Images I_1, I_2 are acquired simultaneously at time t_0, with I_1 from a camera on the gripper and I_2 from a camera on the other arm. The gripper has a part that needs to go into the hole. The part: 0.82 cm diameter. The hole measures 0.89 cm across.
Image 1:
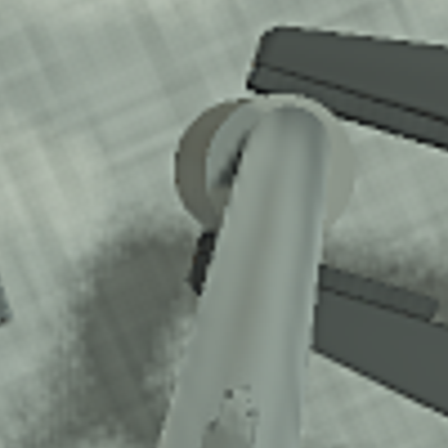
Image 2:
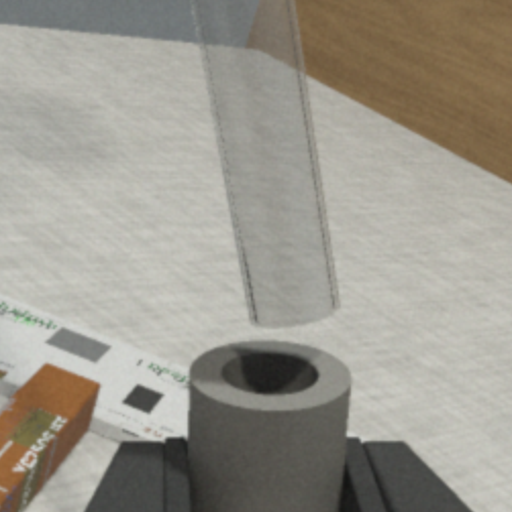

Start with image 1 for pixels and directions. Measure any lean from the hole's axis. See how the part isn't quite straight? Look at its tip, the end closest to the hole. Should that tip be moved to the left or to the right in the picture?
Left
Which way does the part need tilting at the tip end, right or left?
Left
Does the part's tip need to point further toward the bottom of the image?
Yes
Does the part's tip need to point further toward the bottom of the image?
Yes
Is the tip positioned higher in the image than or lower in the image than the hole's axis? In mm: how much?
2.1 mm higher
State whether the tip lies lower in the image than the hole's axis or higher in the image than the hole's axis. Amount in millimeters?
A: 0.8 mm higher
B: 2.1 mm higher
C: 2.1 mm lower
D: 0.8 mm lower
B
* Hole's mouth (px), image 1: [280, 171]
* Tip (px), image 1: [288, 149]
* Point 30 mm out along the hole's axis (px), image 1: [327, 174]
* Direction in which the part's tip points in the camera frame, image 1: [0.13, -0.36, 0.92]
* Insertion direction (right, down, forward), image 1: [-0.03, -0.21, 0.98]
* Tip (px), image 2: [294, 312]
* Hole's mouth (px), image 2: [269, 373]
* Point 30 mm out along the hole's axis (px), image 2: [287, 29]
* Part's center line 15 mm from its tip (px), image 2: [266, 144]
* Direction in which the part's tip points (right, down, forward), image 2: [0.20, 0.90, 0.39]
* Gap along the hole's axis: 5.7 mm
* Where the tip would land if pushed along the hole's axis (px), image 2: [291, 369]
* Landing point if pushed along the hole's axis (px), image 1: [280, 149]
